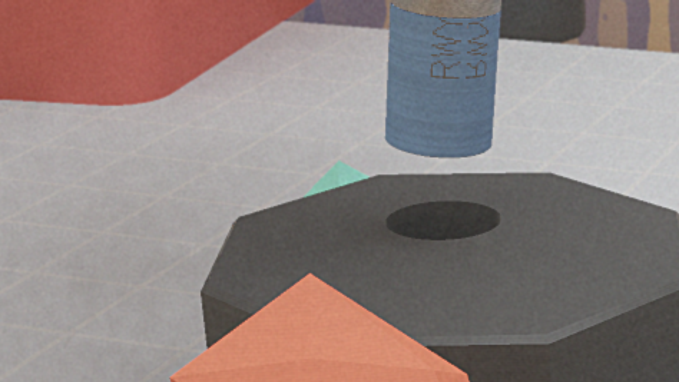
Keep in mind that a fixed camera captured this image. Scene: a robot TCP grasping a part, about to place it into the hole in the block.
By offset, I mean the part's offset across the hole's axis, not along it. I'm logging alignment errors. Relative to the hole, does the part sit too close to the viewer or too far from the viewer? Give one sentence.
It sits too close to the viewer.
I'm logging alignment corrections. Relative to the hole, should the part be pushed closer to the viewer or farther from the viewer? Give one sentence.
It should be pushed farther from the viewer.
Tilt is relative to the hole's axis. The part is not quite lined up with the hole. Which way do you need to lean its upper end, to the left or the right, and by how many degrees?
To the left, 6°
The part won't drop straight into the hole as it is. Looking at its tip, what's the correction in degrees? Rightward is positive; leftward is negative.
+6°
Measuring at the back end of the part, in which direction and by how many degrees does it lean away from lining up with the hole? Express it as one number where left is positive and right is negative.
-6°
